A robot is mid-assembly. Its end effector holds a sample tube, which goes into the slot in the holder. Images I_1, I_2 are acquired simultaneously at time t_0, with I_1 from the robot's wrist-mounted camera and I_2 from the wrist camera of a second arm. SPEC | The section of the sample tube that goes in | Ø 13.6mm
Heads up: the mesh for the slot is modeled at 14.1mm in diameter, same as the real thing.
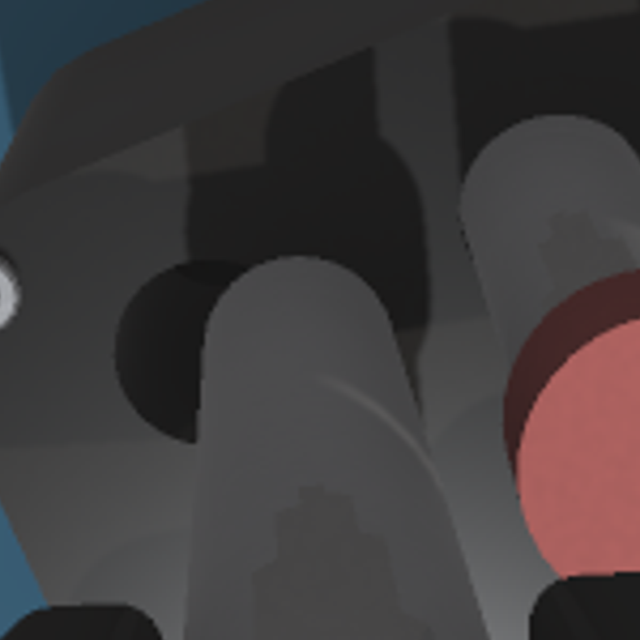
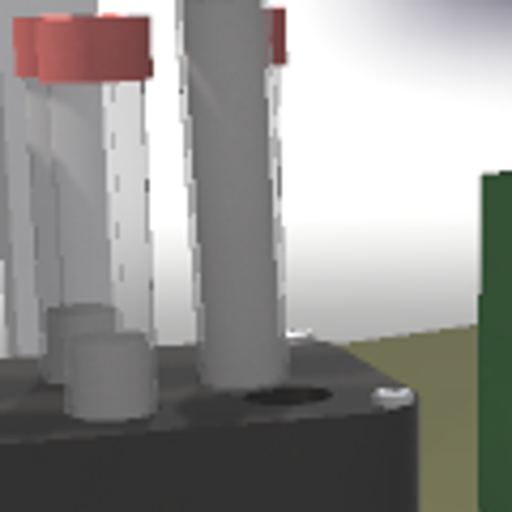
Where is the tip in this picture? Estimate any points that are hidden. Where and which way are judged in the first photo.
(298, 348)
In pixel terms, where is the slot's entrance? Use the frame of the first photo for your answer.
(210, 353)
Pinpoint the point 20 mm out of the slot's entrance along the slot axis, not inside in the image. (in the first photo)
(202, 439)
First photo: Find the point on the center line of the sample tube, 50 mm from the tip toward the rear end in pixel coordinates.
(321, 537)
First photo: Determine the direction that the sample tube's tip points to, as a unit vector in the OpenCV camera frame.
[0.02, -0.12, 0.99]
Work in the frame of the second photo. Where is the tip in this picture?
(244, 382)
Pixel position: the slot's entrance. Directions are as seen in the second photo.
(287, 395)
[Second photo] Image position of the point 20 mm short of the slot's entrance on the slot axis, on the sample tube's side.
(284, 264)
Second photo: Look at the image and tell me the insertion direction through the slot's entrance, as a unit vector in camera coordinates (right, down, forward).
[0.03, 0.96, 0.27]
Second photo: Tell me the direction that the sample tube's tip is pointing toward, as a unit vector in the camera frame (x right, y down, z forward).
[0.06, 0.94, 0.34]
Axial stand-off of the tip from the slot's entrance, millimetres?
2 mm
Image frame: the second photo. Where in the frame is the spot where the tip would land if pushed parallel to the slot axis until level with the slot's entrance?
(245, 396)
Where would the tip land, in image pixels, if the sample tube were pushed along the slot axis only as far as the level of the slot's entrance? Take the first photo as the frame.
(298, 339)
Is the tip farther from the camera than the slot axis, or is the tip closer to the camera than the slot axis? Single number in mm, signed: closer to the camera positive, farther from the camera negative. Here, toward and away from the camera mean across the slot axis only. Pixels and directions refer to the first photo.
1
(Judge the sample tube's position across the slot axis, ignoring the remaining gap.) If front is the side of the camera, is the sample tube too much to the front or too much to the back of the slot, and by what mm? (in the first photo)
Too much to the front, 1 mm.
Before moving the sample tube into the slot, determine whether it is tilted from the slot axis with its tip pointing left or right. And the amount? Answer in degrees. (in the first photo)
Left, 0.7 degrees
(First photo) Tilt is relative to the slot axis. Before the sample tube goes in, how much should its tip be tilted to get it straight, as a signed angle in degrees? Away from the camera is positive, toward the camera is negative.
-4.8°
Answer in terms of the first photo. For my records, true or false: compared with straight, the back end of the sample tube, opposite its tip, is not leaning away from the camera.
True
